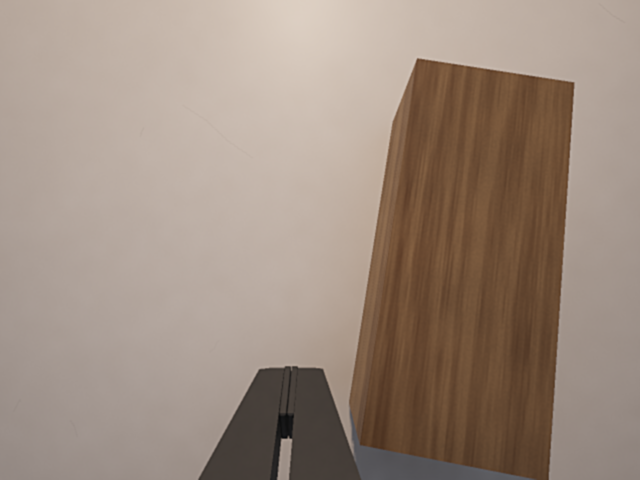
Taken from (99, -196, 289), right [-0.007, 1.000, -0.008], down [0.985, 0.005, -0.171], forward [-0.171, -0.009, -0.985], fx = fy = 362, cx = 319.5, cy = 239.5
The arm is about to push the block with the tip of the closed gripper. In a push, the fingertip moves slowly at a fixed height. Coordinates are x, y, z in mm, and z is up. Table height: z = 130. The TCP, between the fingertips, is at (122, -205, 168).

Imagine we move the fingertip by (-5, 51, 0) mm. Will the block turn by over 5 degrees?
Yes.

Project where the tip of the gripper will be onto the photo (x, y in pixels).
(450, 364)

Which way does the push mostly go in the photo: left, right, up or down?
right
